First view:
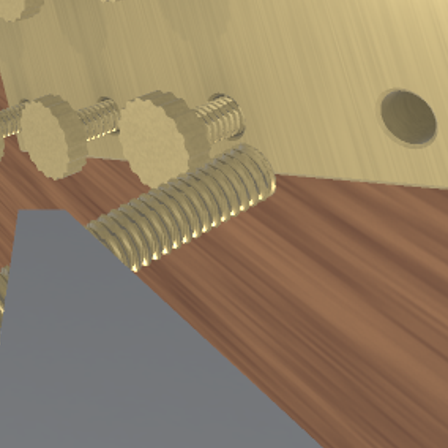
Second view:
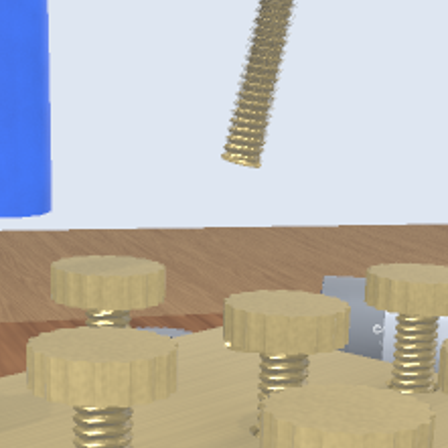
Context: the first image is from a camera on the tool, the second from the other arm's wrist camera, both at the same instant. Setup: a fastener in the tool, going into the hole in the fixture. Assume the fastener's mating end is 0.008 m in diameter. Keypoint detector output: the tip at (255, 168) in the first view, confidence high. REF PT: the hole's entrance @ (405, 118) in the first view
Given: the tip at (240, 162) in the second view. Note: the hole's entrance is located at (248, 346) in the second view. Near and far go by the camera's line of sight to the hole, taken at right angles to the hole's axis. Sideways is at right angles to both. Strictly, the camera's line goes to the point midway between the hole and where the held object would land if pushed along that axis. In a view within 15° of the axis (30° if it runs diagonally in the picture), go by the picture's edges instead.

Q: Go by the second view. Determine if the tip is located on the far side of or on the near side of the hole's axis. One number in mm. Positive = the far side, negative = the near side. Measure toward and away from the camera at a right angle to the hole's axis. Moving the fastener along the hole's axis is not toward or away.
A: -1.8
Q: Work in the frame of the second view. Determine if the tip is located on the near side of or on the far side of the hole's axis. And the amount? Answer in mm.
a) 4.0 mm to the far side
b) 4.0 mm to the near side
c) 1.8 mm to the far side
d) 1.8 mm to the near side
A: d
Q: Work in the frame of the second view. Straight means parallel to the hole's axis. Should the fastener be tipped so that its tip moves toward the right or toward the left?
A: Its tip should move toward the right.
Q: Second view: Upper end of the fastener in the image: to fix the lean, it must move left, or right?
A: left
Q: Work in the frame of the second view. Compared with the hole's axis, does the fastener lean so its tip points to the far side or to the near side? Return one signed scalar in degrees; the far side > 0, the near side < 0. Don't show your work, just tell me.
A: 0.6
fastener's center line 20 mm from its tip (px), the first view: (140, 231)
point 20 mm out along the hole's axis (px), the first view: (326, 156)
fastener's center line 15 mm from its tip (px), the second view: (259, 81)
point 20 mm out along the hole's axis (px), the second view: (252, 245)
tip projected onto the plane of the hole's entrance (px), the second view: (234, 348)
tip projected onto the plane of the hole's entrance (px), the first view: (405, 99)
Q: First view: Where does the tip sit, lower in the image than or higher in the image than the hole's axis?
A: higher
